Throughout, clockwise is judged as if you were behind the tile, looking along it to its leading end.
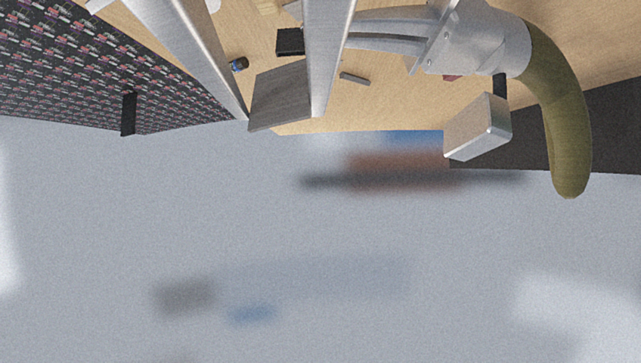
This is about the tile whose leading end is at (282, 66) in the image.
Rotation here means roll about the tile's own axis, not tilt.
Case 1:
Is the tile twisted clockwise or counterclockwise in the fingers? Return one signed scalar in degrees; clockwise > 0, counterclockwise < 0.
-20
